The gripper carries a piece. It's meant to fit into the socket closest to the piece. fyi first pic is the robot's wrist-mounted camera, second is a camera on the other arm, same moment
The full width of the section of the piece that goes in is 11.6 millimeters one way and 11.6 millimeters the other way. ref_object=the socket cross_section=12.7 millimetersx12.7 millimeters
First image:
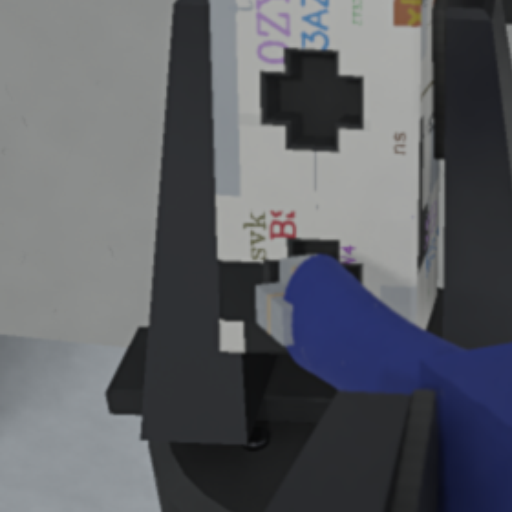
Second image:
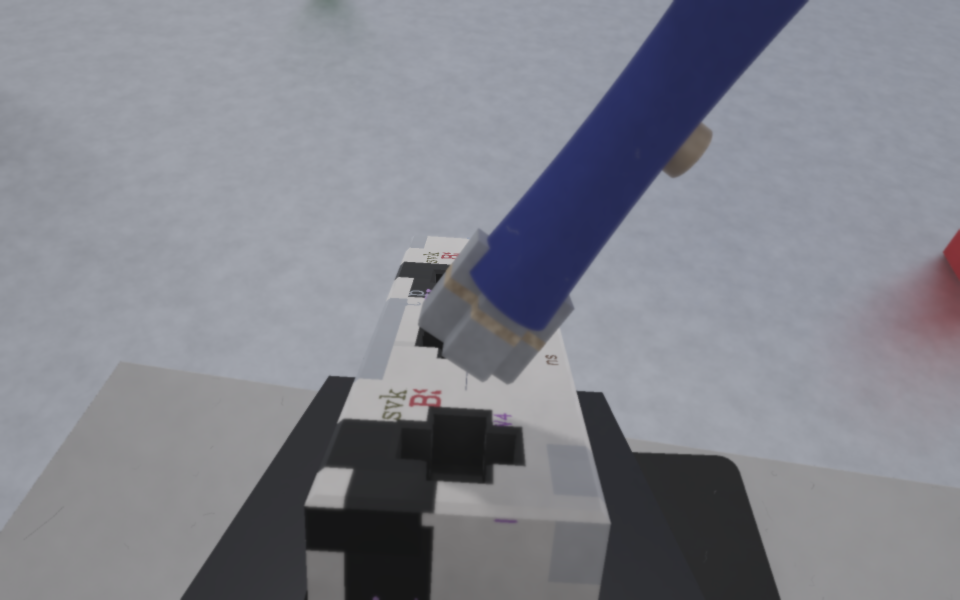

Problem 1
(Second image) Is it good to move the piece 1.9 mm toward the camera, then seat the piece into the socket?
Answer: No. Swing the piece's rear end 33° left, pivoting on its leading end. Then make that move, and guide it straight in.

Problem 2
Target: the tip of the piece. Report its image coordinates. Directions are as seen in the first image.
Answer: [297, 297]

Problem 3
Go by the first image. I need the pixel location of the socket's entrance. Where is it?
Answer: [313, 286]

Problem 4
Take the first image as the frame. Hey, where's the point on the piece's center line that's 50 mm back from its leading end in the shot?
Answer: [478, 435]

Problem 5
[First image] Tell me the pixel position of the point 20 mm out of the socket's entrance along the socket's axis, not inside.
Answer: [281, 336]

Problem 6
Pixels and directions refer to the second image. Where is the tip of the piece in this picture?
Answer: [463, 345]

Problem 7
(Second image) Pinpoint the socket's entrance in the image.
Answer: [458, 441]

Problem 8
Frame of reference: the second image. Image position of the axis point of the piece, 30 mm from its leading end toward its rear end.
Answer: [656, 101]

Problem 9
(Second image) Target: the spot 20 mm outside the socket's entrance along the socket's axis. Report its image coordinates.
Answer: [468, 262]

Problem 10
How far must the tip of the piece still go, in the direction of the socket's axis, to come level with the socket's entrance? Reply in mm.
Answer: 10.4 mm

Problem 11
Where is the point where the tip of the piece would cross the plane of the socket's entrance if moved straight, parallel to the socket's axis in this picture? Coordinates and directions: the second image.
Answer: [458, 432]

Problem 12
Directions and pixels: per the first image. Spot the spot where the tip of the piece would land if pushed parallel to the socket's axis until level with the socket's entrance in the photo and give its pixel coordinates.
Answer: [313, 273]
